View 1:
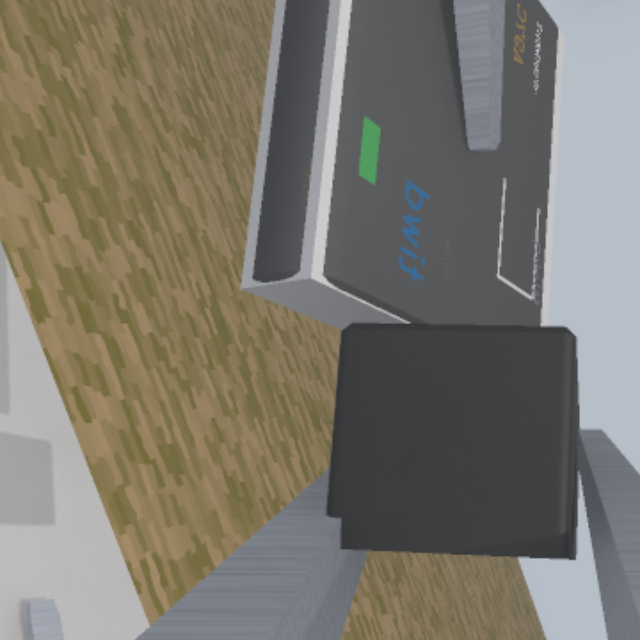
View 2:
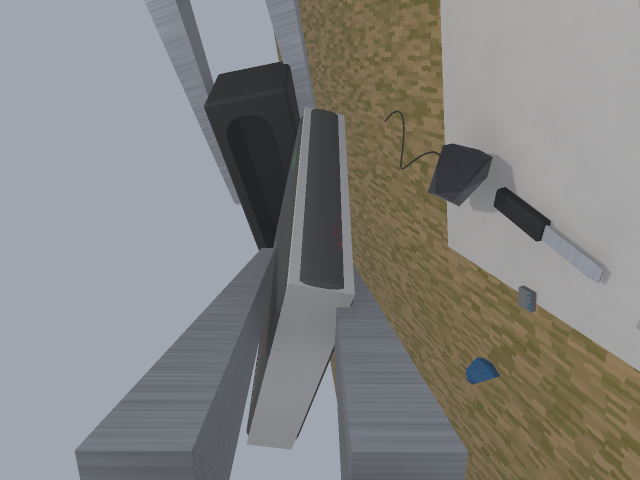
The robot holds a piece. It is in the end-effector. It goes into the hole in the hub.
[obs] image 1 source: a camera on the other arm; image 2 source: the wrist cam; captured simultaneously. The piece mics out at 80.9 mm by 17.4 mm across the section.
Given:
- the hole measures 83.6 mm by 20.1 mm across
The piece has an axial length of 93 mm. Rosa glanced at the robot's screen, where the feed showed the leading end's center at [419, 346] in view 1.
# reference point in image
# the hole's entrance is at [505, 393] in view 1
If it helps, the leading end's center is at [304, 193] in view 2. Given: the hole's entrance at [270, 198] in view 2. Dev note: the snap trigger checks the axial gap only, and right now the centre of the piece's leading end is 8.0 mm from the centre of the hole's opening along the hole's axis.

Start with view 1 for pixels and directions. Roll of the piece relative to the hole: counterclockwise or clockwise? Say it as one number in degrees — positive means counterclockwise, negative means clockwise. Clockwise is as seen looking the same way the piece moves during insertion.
-24
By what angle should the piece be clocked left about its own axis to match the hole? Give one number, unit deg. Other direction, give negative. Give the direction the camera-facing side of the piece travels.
-24
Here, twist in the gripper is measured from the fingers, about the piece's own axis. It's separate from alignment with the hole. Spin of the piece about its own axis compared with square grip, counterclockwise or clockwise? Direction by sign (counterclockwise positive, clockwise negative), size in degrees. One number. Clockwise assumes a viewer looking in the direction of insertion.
-12
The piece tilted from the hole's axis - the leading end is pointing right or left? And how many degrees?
Left, 1 degree
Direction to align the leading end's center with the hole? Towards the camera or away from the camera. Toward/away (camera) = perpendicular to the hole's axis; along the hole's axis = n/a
Away
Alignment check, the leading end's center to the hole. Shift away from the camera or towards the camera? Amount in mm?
Away, 2.3 mm
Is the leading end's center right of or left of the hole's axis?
Left
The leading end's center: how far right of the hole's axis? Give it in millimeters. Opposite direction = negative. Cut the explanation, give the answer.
-18.0
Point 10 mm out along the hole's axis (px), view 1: [507, 345]
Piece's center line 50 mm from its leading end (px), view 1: [438, 118]
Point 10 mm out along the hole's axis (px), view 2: [269, 211]
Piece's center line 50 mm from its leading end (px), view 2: [298, 273]
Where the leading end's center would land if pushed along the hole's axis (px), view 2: [304, 183]
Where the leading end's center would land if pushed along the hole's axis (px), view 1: [417, 385]
